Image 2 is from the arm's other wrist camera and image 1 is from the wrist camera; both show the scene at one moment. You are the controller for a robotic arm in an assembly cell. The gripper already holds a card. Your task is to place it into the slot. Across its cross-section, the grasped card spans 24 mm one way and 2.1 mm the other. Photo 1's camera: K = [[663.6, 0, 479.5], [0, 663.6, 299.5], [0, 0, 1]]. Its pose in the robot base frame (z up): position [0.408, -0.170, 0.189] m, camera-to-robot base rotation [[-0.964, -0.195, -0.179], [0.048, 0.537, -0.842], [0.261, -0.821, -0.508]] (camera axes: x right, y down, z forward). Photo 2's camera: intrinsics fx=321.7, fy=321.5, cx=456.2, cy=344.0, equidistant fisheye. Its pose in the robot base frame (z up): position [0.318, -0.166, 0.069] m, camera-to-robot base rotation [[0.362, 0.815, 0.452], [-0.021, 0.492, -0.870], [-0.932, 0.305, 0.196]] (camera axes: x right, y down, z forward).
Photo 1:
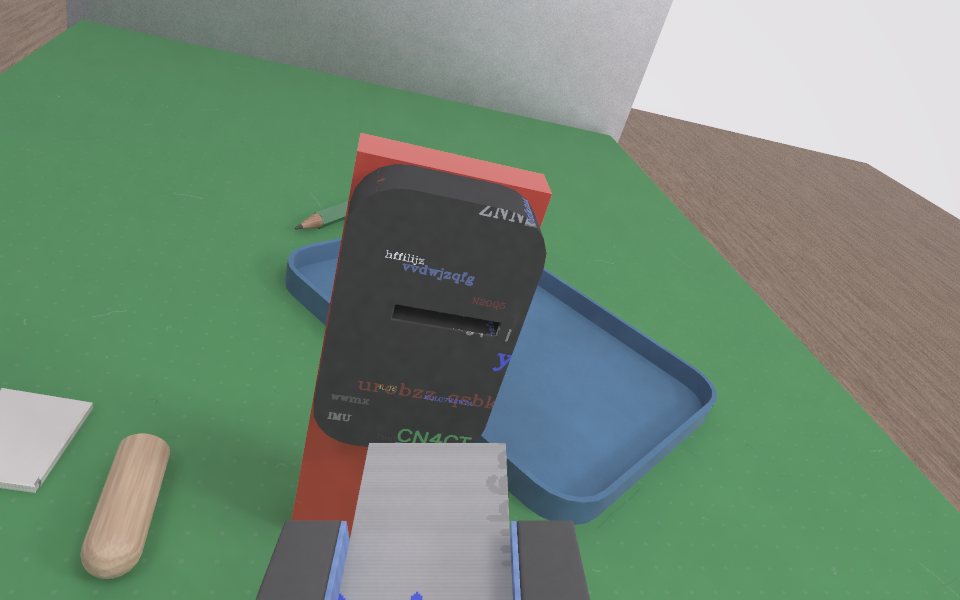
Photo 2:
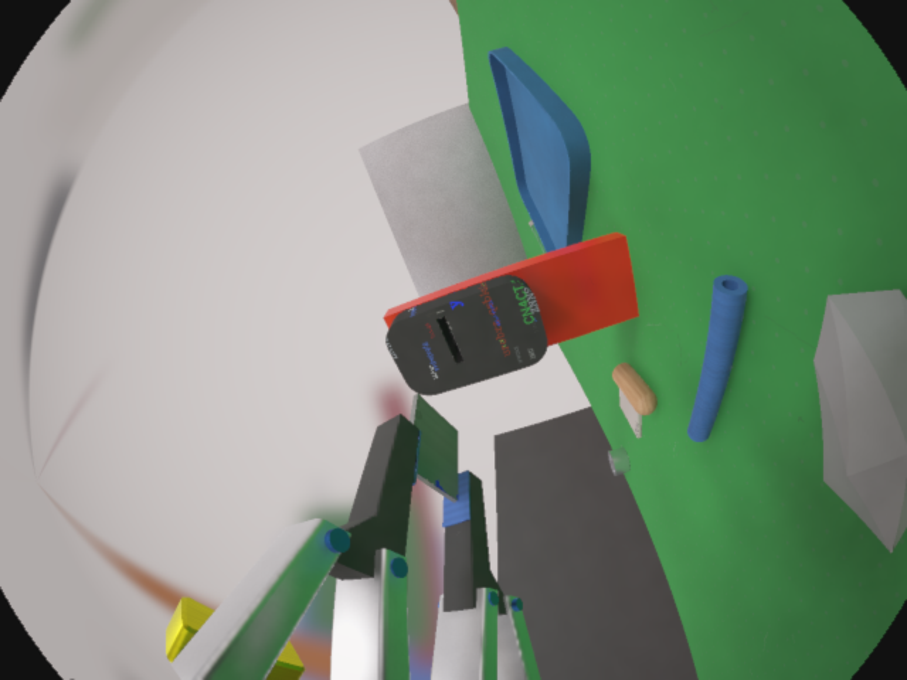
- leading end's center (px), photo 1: (437, 446)
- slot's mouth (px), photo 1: (446, 321)
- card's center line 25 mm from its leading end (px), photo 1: (428, 570)
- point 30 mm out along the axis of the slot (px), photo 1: (453, 405)
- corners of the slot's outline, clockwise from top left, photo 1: (395, 305), (500, 323), (495, 336), (391, 318)
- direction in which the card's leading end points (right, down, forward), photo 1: [0.00, -0.53, 0.85]
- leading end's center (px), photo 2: (436, 413)
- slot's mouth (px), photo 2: (450, 341)
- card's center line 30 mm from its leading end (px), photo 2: (432, 481)
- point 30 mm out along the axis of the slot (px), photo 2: (446, 374)
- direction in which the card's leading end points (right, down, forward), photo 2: [0.00, -0.53, 0.85]
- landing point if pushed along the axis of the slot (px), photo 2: (445, 352)
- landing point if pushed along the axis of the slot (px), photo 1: (431, 301)
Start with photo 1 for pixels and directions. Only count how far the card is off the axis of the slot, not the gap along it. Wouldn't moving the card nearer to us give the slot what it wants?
No
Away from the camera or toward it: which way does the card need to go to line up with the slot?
away
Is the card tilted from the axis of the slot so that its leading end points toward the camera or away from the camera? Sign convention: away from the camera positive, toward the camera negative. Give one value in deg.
1
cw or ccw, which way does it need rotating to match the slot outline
cw
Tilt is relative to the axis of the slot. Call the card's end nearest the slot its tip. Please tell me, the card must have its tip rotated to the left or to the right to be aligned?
To the left.
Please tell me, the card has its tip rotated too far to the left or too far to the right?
Too far to the right.
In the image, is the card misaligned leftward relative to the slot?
Yes
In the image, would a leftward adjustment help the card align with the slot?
No
